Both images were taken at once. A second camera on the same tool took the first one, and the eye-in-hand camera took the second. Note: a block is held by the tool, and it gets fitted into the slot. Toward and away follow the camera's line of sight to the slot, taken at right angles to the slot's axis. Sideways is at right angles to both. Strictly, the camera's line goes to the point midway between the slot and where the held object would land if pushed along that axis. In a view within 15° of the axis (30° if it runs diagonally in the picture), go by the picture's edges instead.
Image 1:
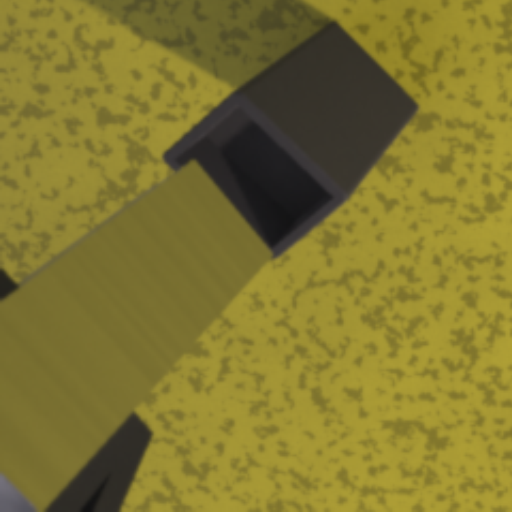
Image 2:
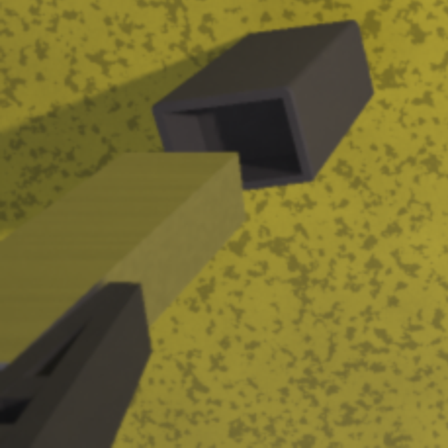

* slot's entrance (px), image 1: [254, 178]
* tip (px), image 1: [203, 227]
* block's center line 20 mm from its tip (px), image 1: [111, 310]
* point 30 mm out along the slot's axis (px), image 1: [135, 291]
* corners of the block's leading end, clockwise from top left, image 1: [132, 199], [194, 159], [273, 254], [212, 292]
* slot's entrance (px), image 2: [233, 144]
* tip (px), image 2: [185, 186]
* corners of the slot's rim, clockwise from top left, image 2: [161, 113], [282, 97], [303, 174], [185, 189]
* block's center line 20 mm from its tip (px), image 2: [100, 262]
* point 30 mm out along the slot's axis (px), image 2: [132, 246]
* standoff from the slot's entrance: 15.6 mm
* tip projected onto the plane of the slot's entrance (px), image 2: [232, 140]
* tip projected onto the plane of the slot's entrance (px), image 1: [258, 175]

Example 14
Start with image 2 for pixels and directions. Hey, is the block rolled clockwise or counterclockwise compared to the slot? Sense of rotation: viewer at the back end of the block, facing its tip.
clockwise

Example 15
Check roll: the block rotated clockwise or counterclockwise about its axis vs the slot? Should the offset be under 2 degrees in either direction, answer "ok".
clockwise

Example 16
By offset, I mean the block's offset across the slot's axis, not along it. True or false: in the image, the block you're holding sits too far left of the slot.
True

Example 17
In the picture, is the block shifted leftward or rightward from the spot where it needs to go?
It's shifted leftward.

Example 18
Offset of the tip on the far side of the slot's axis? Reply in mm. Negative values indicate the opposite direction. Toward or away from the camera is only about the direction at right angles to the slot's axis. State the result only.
-0.5
